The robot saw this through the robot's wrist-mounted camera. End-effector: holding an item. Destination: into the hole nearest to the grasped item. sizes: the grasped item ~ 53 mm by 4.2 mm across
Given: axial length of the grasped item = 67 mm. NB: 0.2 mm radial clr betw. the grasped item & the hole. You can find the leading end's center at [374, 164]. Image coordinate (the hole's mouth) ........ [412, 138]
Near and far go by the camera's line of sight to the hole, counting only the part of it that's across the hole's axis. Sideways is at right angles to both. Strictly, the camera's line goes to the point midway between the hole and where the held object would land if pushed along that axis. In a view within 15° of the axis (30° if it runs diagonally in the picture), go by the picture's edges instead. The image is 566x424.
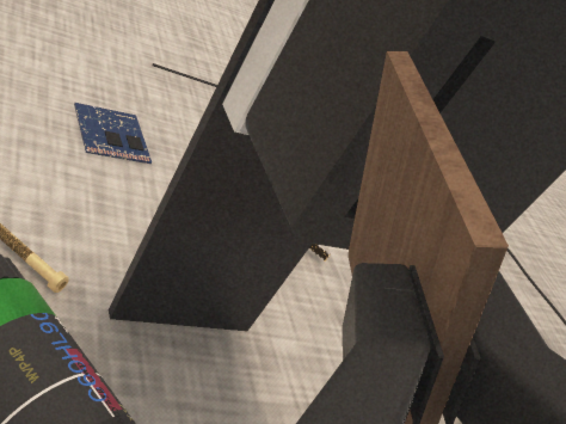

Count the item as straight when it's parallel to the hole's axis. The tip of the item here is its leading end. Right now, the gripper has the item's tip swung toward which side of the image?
Right
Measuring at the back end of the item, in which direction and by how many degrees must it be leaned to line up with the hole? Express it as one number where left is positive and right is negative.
-7°
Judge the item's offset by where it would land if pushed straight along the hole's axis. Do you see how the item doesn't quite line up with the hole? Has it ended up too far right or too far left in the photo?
It's ended up too far left.
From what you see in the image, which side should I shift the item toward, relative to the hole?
The right
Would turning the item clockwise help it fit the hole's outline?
Yes.
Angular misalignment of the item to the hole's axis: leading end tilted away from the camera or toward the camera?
away
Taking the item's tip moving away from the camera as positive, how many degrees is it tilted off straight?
17°
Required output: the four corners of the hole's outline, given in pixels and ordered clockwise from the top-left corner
[481, 35], [496, 41], [357, 219], [344, 216]
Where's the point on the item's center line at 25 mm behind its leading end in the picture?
[392, 227]
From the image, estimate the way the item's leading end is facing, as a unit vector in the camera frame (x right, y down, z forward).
[0.08, -0.64, 0.76]
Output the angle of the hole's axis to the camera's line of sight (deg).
48
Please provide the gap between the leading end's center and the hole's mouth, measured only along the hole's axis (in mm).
7.3
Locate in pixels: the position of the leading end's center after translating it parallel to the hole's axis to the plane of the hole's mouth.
[361, 145]
